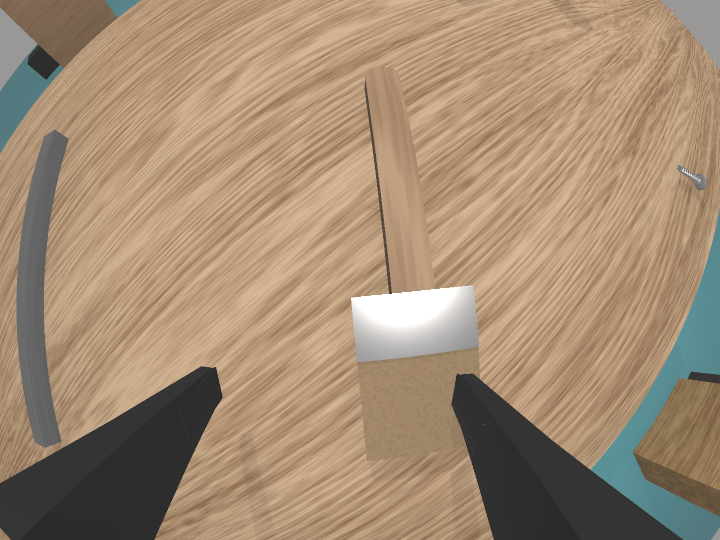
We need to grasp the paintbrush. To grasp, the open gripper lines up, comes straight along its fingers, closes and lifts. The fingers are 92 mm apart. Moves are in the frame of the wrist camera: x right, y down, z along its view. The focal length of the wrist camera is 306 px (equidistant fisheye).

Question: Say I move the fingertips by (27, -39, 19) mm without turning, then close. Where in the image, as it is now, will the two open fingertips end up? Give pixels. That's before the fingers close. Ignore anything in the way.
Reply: (292, 283) and (501, 284)

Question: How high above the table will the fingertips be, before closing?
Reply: 8 mm

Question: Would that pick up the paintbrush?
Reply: Yes

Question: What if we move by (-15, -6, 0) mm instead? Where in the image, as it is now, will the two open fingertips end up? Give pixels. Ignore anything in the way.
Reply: (186, 365) and (415, 377)

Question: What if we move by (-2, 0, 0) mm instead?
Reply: (215, 382) and (449, 389)

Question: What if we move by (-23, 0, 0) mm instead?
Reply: (174, 376) and (395, 392)

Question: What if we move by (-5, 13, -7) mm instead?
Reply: (204, 416) and (442, 428)
